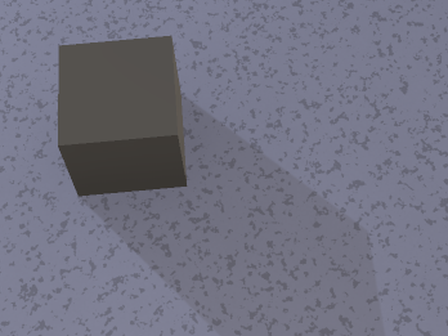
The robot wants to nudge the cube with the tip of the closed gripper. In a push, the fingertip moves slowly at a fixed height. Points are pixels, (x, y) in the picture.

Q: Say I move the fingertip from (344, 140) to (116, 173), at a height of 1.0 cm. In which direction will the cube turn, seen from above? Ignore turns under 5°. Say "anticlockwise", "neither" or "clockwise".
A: clockwise
